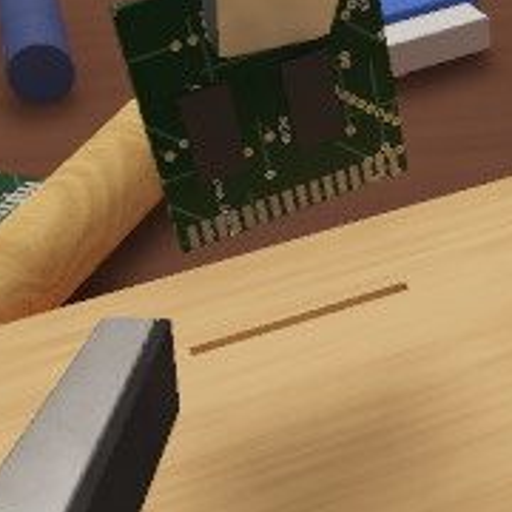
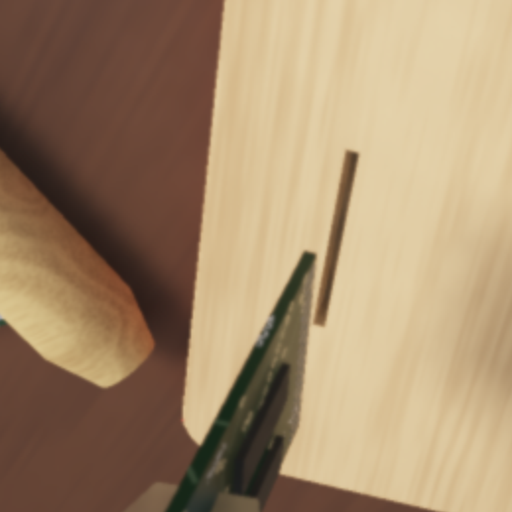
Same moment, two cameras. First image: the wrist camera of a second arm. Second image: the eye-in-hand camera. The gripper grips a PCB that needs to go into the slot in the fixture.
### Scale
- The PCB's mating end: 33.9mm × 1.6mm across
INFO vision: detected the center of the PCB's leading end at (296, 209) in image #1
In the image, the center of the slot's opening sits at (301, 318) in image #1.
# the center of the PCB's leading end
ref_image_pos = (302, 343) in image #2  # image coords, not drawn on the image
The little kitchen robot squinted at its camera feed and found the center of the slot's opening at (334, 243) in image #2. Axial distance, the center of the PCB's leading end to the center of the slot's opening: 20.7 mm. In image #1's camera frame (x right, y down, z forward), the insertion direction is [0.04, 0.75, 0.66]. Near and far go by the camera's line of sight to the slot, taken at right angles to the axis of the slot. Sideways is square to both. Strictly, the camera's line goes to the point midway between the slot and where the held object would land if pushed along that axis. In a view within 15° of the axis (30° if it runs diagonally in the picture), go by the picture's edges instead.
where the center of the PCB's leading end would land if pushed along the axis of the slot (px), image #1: (311, 322)
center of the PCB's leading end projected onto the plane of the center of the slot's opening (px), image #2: (346, 241)
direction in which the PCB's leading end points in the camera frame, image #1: [0.12, 0.76, 0.64]

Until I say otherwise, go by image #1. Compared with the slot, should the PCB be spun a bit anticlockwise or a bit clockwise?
clockwise

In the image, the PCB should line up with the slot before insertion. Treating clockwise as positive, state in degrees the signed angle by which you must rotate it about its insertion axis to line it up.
+2°
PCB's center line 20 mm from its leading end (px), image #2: (238, 475)

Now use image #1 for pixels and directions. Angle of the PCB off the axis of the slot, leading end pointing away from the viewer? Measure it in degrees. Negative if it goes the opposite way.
-2

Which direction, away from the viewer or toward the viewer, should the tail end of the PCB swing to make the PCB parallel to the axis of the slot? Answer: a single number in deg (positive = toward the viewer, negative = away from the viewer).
2
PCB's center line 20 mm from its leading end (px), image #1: (267, 84)
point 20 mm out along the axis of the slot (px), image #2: (291, 341)
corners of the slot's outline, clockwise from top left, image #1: (188, 348), (404, 281), (409, 289), (192, 356)

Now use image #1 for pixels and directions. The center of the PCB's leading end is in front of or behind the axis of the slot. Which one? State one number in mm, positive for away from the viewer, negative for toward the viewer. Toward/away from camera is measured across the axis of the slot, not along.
-1
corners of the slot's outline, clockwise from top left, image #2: (345, 148), (359, 152), (324, 327), (312, 324)

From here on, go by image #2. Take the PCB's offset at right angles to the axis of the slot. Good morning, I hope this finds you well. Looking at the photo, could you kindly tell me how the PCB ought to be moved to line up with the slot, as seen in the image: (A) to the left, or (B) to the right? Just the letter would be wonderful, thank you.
A

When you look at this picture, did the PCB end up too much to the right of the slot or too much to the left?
right
